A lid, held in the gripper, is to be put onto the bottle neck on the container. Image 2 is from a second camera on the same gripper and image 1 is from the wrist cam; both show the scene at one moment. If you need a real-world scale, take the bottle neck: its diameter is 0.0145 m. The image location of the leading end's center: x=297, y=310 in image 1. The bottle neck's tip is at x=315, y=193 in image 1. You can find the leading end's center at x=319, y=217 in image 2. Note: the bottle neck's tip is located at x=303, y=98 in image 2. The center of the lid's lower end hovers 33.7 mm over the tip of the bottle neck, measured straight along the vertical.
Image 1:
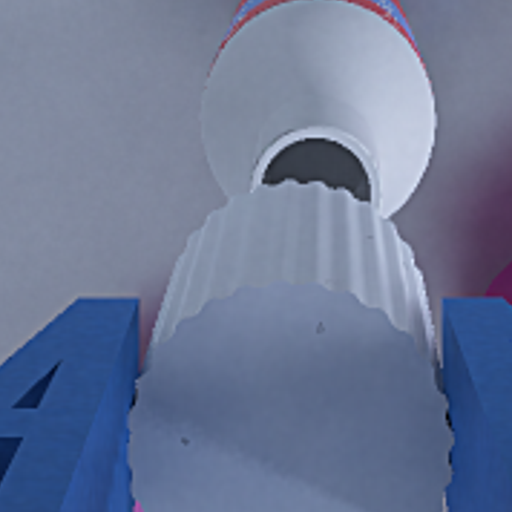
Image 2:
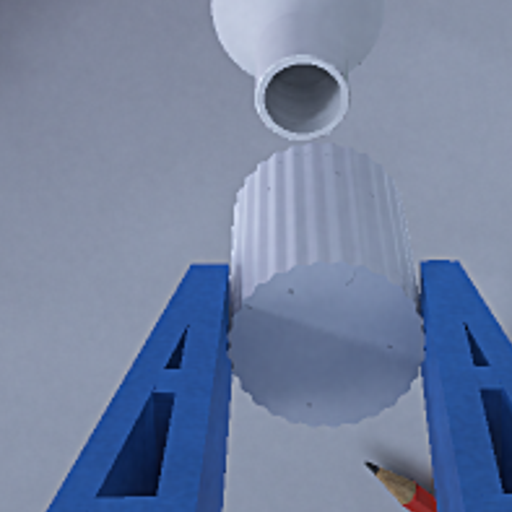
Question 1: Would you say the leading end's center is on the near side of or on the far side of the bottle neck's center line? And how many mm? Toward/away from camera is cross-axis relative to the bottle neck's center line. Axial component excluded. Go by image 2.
1 mm to the near side
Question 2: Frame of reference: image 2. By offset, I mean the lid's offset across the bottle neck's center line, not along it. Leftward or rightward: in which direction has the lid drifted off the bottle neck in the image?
Rightward
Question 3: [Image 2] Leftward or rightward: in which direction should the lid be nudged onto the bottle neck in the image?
Leftward
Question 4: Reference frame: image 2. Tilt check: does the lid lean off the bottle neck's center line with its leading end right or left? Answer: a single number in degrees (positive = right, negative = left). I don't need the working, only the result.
0
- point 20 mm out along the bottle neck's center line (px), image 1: x=314, y=251
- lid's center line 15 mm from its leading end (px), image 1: x=292, y=383
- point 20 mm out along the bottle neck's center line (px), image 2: x=306, y=166
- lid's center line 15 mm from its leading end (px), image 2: x=323, y=289
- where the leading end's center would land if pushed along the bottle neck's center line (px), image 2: x=311, y=95
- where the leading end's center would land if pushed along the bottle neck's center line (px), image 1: x=303, y=199
